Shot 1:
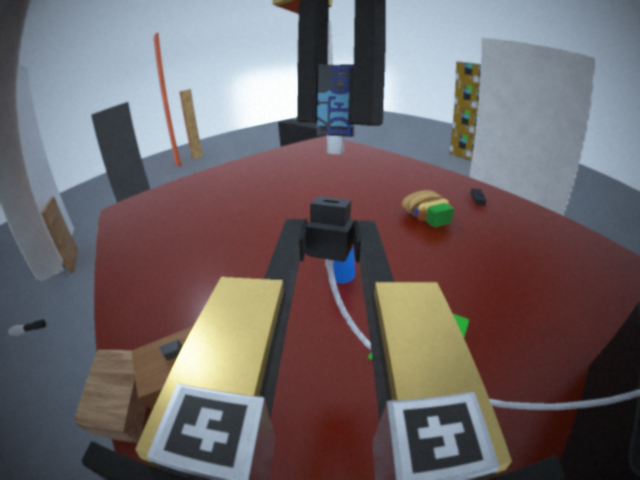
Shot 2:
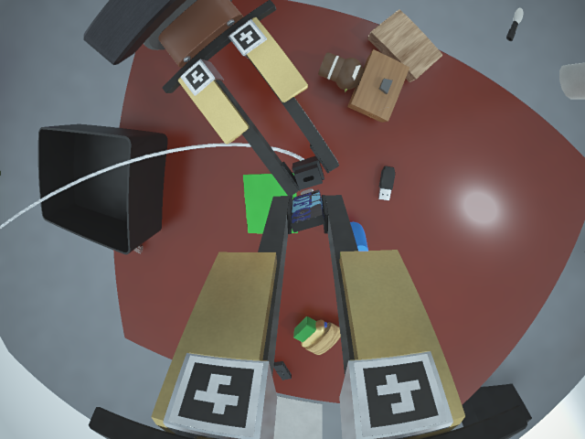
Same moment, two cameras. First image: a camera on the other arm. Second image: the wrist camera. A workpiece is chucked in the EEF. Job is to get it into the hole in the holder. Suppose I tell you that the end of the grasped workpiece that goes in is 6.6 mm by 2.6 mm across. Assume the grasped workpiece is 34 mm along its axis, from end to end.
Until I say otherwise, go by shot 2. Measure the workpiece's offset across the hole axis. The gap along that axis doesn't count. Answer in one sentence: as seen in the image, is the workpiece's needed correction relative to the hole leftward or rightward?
Its needed correction is rightward.

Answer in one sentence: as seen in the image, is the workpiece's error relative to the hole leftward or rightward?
Its error is leftward.

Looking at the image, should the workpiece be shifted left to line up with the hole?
No

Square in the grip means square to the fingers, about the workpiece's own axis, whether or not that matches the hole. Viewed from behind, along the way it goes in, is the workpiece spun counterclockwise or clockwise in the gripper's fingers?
counterclockwise
